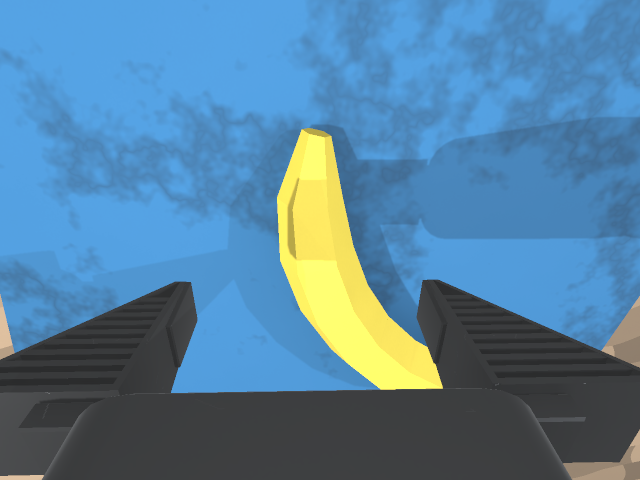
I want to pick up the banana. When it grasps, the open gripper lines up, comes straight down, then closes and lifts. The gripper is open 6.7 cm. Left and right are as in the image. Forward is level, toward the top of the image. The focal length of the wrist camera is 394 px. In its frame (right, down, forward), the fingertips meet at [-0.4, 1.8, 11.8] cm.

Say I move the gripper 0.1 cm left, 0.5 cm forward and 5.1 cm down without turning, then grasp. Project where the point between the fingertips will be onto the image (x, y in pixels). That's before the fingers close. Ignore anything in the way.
[304, 214]

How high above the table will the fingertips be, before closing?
0.8 cm

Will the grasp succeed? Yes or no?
Yes
